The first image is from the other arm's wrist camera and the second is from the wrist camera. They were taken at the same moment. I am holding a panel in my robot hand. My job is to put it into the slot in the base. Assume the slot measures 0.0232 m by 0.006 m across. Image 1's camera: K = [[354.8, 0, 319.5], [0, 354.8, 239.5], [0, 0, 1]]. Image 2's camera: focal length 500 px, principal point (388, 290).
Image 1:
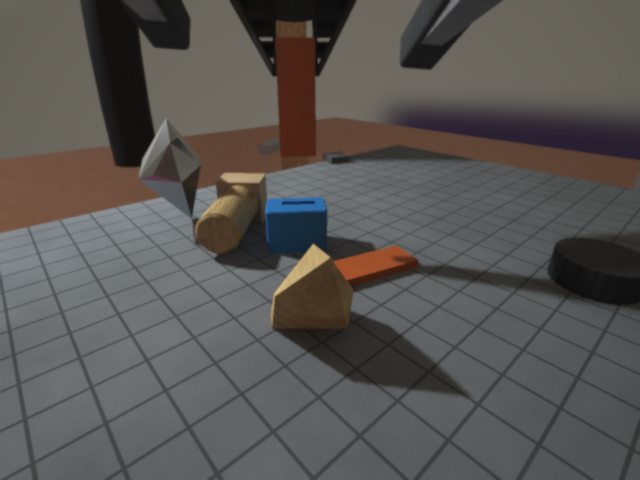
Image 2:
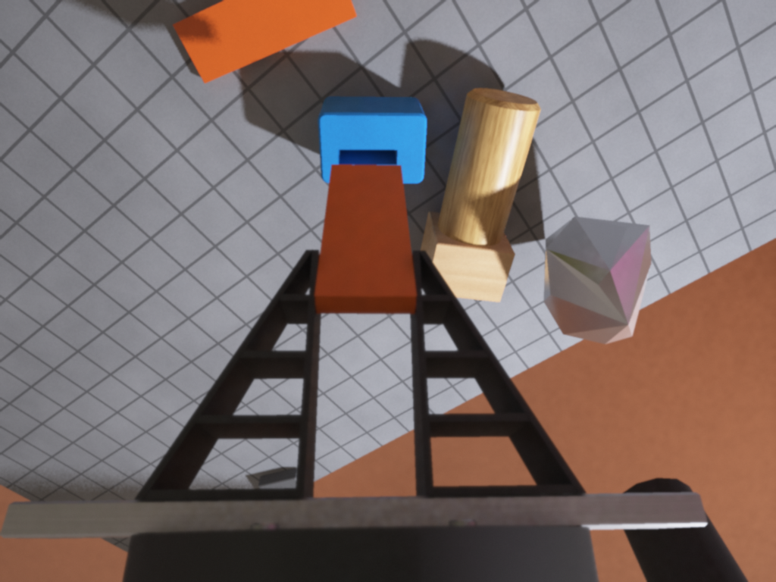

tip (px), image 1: (298, 156)
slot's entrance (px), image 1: (298, 202)
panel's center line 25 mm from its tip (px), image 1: (297, 115)
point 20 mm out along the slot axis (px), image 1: (297, 174)
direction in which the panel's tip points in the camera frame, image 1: [0.01, 0.94, 0.33]
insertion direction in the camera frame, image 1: [0.00, 0.90, 0.44]
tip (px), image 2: (366, 172)
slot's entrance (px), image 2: (367, 157)
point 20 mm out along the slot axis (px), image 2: (367, 174)
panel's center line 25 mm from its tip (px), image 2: (366, 210)
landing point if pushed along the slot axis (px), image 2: (366, 143)
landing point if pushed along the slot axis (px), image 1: (299, 205)
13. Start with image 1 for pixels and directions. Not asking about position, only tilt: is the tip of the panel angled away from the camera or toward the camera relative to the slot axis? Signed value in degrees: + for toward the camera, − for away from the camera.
7
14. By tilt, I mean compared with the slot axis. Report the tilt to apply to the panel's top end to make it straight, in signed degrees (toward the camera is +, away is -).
+7°
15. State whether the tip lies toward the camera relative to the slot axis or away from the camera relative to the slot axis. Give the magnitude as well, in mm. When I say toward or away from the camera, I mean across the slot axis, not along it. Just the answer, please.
5.4 mm toward
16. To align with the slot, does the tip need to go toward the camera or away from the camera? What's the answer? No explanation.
away
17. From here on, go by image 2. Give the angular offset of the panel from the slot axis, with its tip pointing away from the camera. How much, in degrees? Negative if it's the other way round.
-7
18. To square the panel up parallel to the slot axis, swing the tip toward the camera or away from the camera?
away
